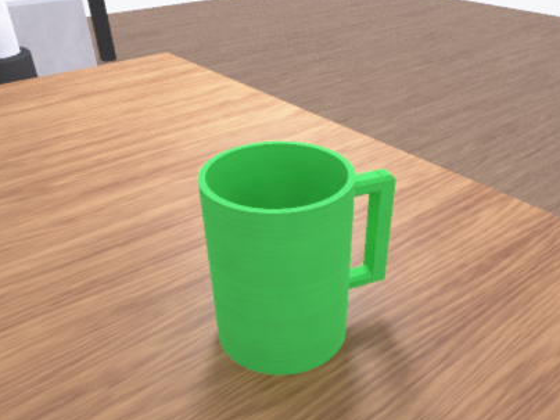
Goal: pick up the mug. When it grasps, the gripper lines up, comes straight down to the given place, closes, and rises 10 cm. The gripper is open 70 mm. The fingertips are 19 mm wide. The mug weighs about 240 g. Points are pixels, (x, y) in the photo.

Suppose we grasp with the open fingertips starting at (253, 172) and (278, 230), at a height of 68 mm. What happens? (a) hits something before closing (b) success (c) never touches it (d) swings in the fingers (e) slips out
b
